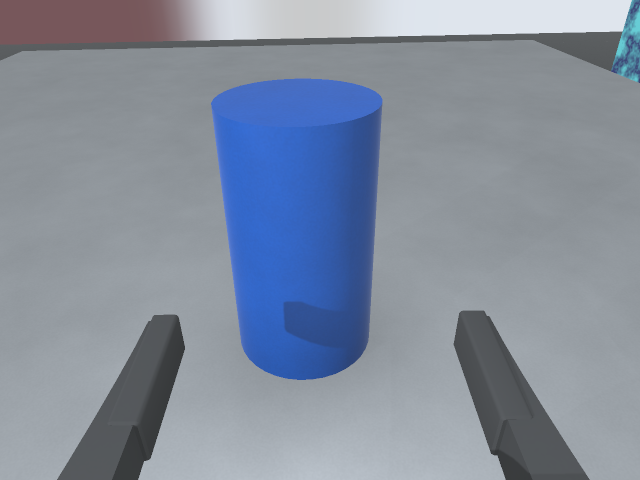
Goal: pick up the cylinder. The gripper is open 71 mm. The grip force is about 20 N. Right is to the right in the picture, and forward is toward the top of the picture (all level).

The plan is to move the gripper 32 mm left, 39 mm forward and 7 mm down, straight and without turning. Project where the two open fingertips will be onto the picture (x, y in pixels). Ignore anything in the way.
(117, 268) and (329, 265)

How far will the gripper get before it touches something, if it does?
About 42 mm

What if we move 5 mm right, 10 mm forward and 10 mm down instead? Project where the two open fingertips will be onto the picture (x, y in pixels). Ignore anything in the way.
(214, 334) and (461, 331)

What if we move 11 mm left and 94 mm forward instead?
(209, 179) and (376, 176)

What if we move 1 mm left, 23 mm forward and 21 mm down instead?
(207, 333) and (427, 330)

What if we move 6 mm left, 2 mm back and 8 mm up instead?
(152, 313) and (438, 309)

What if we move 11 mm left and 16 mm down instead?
(150, 375) and (406, 371)

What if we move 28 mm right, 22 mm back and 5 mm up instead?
(284, 386) and (614, 381)

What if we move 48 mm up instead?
(146, 159) and (487, 154)

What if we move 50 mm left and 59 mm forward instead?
(83, 221) and (279, 218)
